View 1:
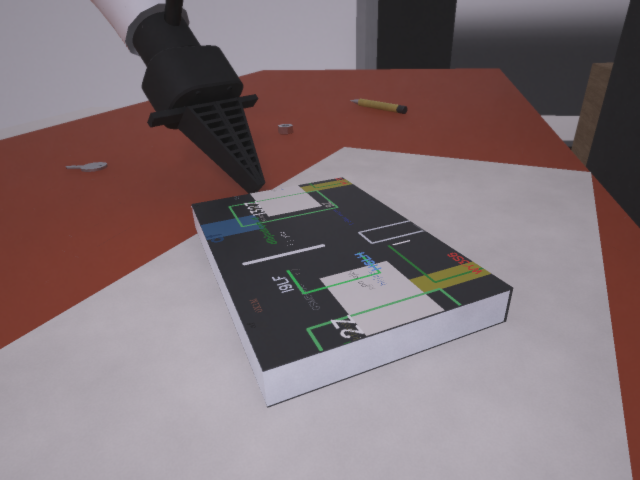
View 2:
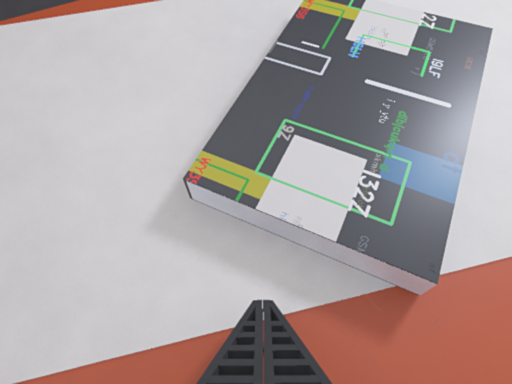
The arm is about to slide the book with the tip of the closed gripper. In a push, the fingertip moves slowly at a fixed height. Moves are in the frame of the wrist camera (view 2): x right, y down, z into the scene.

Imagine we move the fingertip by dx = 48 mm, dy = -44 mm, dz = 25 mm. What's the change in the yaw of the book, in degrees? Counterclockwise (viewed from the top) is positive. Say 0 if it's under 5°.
8

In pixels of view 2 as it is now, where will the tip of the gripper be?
[355, 213]
